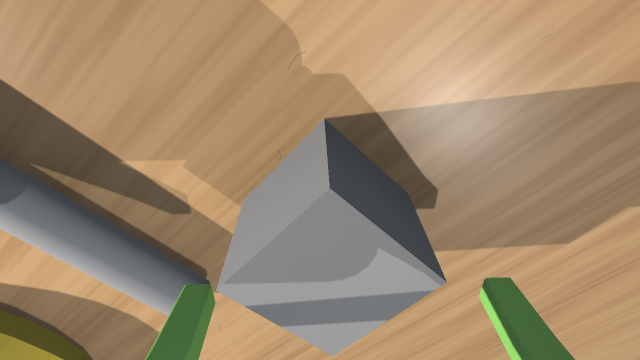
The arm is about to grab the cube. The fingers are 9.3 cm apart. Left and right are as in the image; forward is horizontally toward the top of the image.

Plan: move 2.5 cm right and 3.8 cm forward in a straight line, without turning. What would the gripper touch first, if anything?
The cube
